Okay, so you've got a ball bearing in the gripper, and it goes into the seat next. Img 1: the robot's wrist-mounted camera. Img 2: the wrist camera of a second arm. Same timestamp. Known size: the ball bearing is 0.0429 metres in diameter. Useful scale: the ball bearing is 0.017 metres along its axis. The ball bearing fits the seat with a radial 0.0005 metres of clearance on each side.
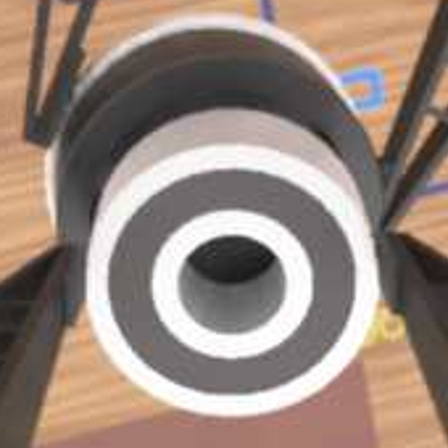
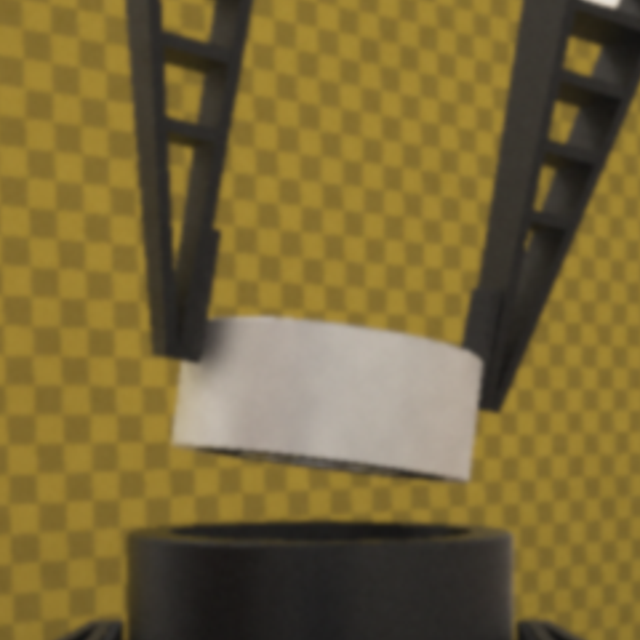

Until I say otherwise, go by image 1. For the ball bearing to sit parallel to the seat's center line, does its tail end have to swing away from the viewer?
Yes
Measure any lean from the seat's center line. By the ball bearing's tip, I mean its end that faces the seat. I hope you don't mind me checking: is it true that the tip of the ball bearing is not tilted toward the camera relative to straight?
Yes
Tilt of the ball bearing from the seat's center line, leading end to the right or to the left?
Right
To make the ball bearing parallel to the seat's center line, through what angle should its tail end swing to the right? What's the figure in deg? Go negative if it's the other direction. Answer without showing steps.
7
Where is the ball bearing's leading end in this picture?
(231, 237)
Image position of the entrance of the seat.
(222, 214)
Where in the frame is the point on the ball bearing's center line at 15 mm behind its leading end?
(232, 278)
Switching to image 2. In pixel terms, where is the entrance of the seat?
(320, 530)
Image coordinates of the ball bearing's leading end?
(319, 464)
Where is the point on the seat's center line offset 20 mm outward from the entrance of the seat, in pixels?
(320, 391)
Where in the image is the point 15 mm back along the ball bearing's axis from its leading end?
(332, 361)
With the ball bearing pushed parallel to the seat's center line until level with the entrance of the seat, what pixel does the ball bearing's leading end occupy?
(319, 530)
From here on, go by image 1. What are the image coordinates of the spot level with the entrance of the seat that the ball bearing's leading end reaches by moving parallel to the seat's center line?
(222, 215)
